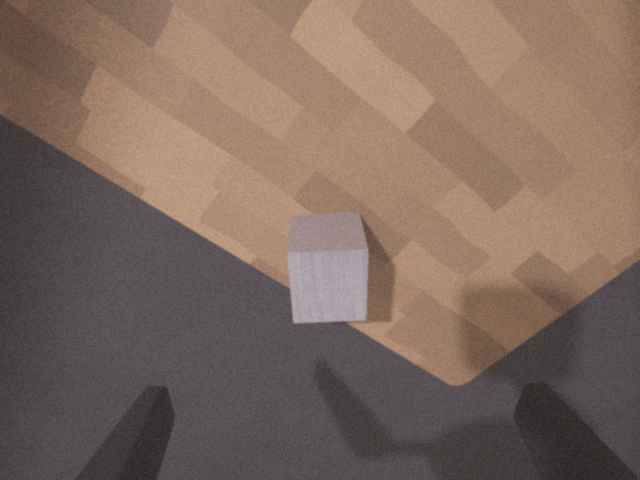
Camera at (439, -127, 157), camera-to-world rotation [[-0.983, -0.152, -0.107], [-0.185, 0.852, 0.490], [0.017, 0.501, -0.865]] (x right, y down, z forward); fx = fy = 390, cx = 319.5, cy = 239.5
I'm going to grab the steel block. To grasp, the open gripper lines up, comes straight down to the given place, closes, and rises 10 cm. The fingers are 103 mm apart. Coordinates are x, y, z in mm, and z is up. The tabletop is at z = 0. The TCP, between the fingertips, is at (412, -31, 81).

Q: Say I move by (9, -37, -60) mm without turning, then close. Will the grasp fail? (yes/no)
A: yes

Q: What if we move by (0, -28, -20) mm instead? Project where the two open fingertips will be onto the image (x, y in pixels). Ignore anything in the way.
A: (191, 284) and (529, 283)
